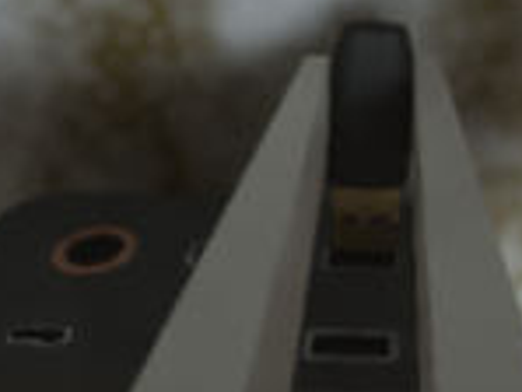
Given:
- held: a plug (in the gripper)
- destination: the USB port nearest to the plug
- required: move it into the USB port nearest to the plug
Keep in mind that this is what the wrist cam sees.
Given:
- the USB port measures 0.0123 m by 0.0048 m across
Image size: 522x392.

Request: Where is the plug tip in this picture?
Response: (362, 244)

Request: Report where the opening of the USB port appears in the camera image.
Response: (361, 258)

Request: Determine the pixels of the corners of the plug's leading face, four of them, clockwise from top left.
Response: (331, 236), (395, 239), (395, 253), (329, 250)

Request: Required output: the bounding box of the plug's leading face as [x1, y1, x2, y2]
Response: [329, 236, 395, 253]

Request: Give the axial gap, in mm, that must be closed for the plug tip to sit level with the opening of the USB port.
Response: 2.0 mm

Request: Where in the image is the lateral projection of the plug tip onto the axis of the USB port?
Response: (362, 247)

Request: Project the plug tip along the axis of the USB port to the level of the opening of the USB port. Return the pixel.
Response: (362, 256)

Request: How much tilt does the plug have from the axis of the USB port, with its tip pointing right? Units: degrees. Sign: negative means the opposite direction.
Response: -1

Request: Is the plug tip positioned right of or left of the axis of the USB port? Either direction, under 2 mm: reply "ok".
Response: ok

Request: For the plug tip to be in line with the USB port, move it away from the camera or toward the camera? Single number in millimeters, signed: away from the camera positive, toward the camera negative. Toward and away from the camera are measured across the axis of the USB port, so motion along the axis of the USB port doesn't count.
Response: -0.8

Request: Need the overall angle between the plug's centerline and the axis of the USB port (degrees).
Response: 1°
